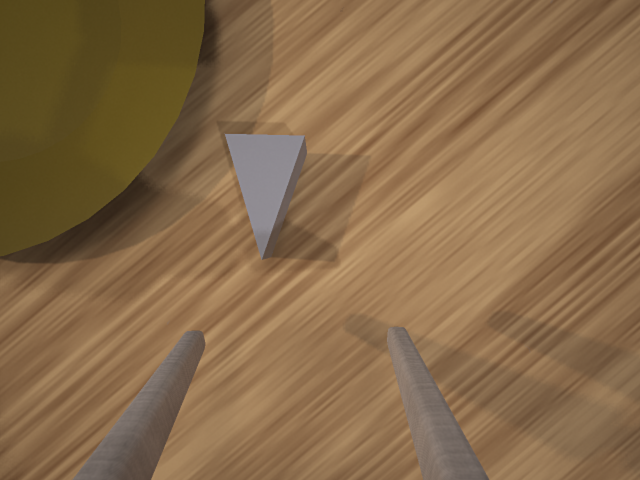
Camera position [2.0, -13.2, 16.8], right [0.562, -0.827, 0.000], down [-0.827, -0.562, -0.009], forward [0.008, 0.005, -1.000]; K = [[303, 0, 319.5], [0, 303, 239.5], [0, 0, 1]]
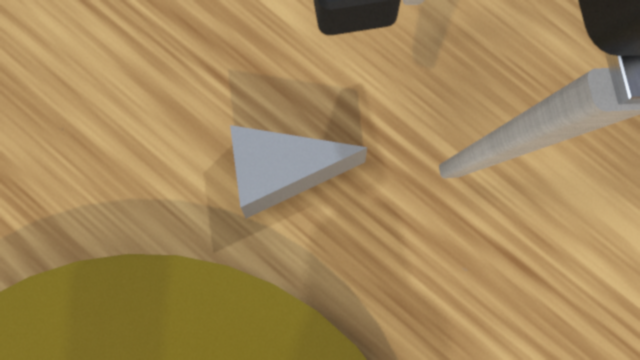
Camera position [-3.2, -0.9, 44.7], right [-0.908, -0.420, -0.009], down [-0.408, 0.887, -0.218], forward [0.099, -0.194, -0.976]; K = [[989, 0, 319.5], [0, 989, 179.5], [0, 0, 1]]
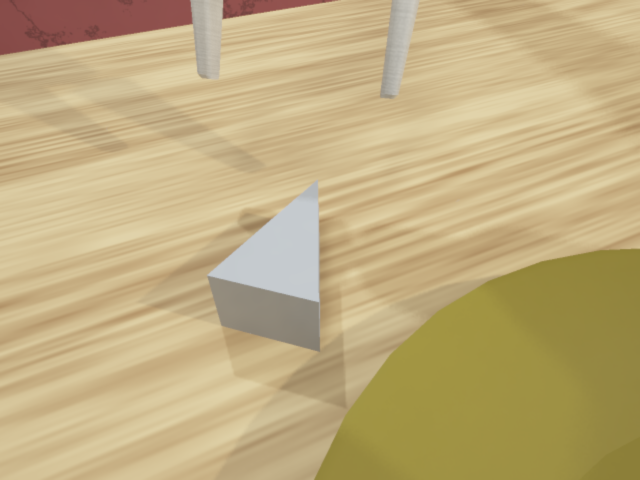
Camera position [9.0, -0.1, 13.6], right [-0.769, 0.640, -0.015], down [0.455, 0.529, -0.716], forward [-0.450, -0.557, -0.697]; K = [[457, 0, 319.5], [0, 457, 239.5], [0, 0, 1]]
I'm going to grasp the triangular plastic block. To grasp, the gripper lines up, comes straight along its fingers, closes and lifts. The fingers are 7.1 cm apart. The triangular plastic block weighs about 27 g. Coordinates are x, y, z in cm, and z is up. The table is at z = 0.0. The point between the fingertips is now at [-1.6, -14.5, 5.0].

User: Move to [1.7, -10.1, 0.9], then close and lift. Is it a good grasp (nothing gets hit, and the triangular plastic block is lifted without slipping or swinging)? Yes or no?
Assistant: Yes

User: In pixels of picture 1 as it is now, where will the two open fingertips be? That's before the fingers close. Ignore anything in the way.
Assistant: [199, 215] and [335, 213]

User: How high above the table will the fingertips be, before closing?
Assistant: 0.9 cm

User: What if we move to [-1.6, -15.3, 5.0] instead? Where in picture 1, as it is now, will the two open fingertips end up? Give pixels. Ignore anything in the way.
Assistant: [220, 349] and [403, 346]

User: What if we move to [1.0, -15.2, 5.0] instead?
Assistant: [256, 294] and [439, 291]

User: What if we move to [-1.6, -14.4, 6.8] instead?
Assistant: [180, 353] and [396, 349]

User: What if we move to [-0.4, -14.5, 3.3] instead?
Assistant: [233, 305] and [392, 302]
